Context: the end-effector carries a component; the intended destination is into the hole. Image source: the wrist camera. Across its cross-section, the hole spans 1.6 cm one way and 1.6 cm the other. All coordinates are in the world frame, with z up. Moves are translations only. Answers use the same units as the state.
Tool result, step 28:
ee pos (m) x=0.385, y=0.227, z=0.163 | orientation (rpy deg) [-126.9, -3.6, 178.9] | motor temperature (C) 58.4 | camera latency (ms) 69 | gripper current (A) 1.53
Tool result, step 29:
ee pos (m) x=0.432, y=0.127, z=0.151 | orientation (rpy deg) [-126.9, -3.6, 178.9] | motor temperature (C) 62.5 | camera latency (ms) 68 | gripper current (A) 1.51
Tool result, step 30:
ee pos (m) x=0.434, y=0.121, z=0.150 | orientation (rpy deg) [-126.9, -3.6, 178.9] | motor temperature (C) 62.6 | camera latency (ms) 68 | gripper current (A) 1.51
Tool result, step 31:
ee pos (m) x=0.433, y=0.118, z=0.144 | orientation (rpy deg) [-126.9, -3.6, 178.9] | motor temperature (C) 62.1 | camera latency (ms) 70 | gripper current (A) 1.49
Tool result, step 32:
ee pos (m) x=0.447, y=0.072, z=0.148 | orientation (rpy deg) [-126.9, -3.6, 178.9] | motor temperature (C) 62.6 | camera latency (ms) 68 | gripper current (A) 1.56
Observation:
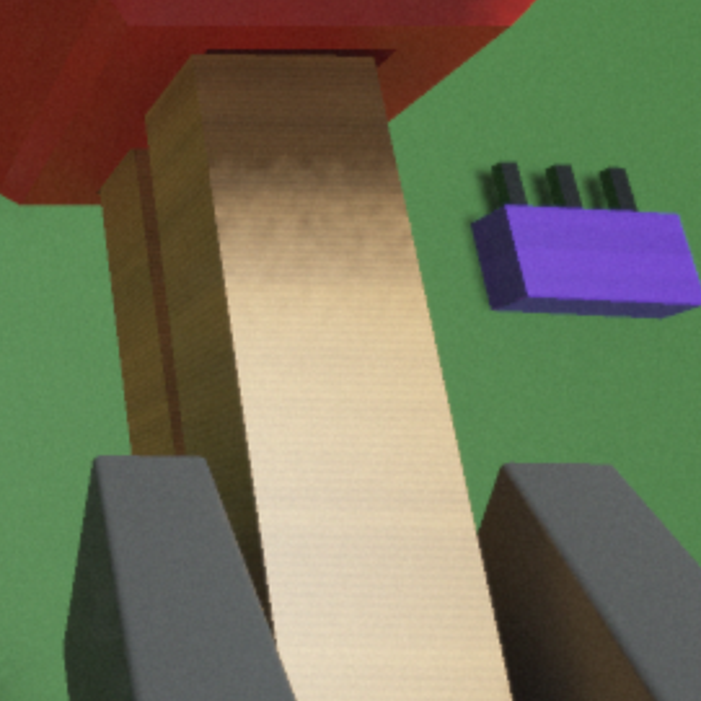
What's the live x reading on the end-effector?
0.447 m
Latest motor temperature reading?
62.6 C
